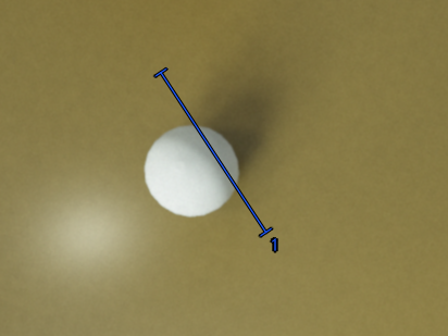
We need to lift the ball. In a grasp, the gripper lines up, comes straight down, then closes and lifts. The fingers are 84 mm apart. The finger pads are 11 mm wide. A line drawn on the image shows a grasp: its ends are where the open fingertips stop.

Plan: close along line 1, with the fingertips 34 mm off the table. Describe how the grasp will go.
It slips out of the fingers as they lift.
